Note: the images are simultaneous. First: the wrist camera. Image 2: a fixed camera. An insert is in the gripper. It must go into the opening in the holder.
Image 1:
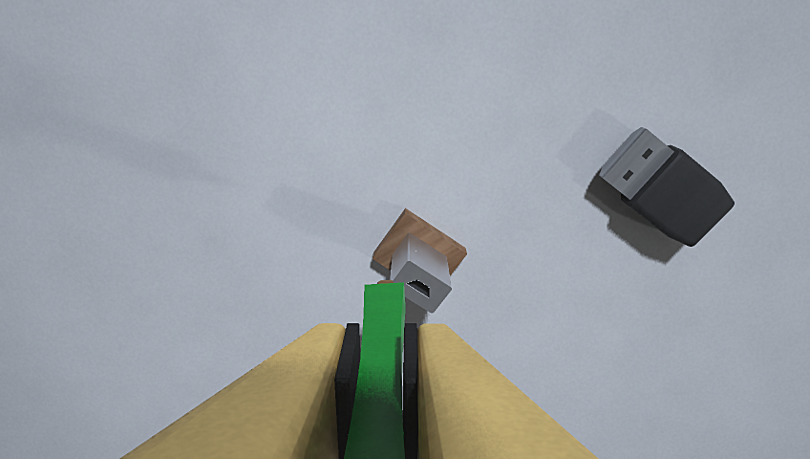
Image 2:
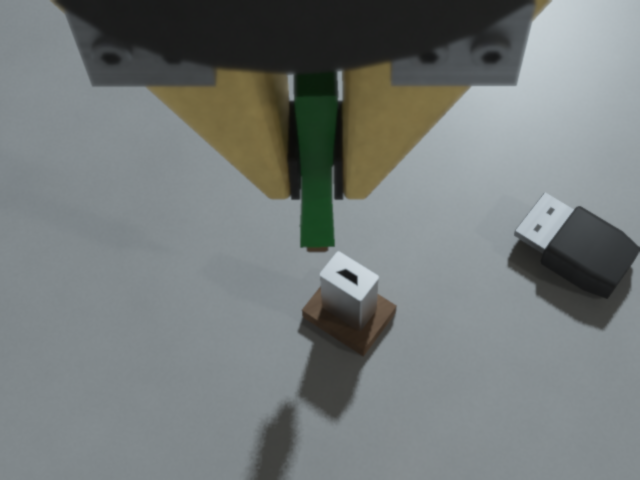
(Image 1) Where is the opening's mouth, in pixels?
[420, 287]
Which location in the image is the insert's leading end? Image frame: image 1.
[385, 282]
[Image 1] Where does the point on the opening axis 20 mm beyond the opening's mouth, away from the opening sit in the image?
[422, 334]
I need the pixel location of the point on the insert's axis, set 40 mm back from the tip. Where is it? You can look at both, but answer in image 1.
[379, 403]
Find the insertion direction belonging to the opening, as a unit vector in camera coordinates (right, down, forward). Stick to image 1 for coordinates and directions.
[0.01, -0.33, 0.94]
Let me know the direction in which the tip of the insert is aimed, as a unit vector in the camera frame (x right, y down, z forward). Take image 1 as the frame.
[-0.01, -0.33, 0.95]
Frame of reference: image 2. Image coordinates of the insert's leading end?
[317, 250]
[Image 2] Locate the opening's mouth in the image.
[349, 275]
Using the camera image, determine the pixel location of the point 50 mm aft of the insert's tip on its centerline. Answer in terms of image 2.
[316, 120]
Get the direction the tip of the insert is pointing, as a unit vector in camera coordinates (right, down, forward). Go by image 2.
[0.00, 0.48, 0.88]
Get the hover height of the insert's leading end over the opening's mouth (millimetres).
5.4 mm
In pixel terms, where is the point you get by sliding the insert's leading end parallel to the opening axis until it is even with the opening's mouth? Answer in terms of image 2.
[318, 261]
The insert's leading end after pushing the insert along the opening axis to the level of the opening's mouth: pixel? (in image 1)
[387, 271]
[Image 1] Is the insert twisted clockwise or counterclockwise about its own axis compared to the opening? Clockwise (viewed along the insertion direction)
Counterclockwise
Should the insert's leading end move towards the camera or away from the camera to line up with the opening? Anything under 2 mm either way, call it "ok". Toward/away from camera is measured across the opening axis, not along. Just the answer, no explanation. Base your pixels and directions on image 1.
Away
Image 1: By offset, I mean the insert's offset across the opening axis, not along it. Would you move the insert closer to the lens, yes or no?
No
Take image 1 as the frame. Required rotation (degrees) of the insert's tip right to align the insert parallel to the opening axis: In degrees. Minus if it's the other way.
1
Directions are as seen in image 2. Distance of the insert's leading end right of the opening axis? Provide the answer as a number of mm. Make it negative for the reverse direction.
-7.0
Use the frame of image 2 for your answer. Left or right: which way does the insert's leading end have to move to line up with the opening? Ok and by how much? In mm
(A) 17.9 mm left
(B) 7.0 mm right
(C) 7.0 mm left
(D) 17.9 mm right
B
